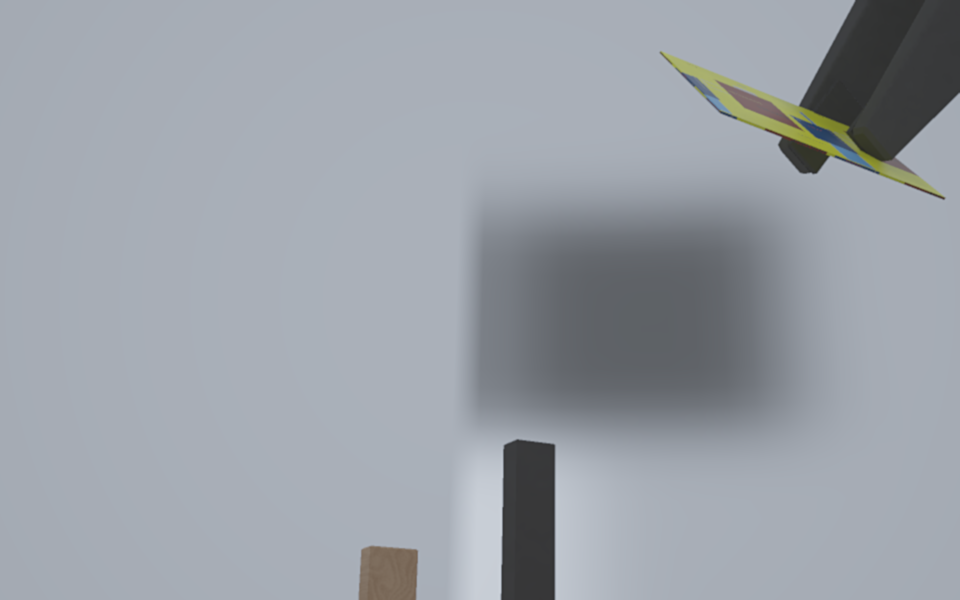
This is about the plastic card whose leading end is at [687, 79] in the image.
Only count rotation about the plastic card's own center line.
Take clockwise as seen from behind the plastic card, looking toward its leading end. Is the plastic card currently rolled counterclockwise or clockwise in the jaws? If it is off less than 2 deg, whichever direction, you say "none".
Counterclockwise

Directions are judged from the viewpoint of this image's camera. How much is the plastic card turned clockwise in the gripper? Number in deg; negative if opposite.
32

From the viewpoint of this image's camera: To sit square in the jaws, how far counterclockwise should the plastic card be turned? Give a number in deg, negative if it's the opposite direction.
32

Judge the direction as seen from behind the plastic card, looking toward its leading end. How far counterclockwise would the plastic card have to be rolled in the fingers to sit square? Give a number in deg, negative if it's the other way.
-32
